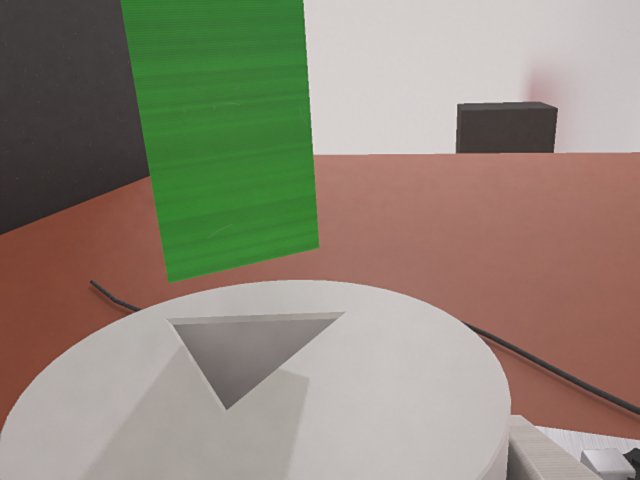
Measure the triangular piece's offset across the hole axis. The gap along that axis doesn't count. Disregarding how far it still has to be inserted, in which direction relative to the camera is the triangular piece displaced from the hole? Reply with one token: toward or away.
away
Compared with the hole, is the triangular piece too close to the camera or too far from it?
Too far
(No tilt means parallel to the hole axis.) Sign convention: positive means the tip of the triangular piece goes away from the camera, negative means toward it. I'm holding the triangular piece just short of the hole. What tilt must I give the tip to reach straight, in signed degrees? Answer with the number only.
-2
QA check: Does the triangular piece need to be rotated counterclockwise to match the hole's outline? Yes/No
Yes
